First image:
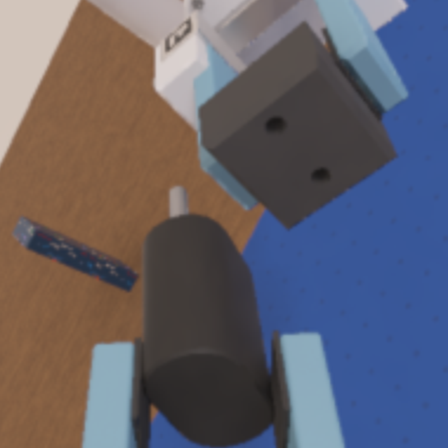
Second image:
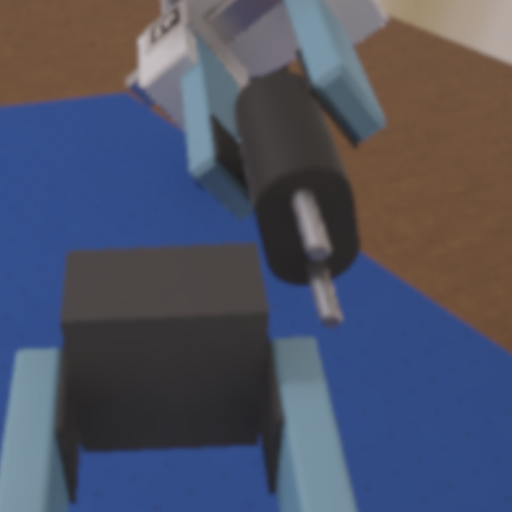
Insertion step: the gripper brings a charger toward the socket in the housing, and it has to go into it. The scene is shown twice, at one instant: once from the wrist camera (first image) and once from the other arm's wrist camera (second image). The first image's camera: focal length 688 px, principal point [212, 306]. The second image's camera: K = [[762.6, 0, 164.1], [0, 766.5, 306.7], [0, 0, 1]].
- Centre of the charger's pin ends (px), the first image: [195, 219]
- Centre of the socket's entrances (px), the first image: [299, 152]
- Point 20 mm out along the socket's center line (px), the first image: [312, 200]
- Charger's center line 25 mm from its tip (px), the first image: [200, 283]
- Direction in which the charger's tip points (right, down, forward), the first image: [-0.07, -0.69, 0.72]
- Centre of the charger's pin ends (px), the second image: [326, 289]
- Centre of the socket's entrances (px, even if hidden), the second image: [165, 306]
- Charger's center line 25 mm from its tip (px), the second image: [303, 212]
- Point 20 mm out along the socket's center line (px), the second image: [162, 243]
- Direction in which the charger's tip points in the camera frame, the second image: [0.04, 0.68, -0.73]
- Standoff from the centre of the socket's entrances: 0.5 mm
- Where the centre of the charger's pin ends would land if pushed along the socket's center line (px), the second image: [326, 291]
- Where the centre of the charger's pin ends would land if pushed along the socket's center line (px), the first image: [195, 218]
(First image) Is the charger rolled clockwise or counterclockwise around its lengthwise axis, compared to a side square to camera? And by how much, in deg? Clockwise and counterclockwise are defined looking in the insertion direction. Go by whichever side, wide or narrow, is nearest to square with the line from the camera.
24° counterclockwise
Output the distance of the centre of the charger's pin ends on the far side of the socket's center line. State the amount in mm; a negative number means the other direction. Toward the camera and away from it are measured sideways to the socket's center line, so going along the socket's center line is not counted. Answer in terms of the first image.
14.2
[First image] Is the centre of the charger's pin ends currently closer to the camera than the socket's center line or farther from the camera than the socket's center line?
Farther
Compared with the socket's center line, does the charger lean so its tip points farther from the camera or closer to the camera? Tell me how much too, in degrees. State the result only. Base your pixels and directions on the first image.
0°
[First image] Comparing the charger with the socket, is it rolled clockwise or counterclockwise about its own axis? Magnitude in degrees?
14° clockwise
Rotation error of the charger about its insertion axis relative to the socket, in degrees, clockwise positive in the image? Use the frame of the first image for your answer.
+14
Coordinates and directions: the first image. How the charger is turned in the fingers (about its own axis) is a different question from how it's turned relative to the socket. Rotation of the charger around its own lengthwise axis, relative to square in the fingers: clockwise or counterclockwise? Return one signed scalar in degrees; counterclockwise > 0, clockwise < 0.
25
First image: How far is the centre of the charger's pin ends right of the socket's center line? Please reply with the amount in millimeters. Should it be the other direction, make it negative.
-28.3
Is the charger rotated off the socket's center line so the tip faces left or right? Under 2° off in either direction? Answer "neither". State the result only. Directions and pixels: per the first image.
neither
